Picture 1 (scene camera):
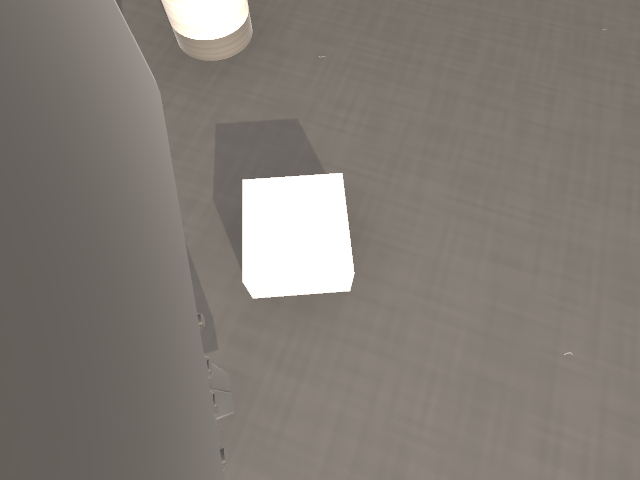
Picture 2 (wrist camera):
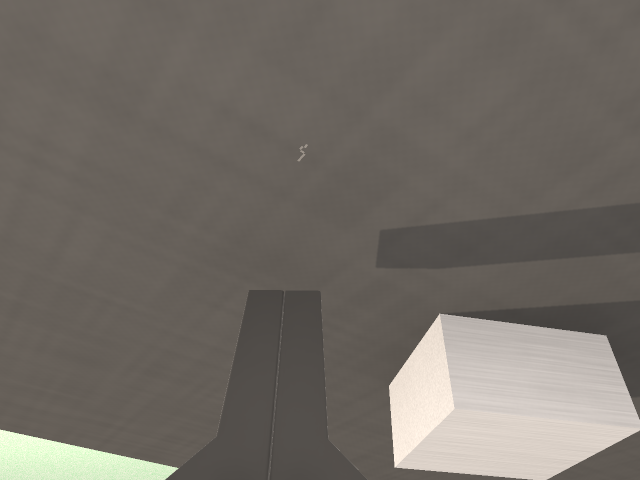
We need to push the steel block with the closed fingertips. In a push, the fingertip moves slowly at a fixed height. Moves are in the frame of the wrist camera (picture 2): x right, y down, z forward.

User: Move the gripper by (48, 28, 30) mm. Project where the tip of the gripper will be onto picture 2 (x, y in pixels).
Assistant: (462, 391)

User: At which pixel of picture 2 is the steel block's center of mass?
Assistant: (496, 404)

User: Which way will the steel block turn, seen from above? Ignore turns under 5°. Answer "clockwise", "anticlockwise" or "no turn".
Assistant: no turn

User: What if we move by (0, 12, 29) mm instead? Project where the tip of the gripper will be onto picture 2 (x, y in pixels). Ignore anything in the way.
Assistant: (293, 336)
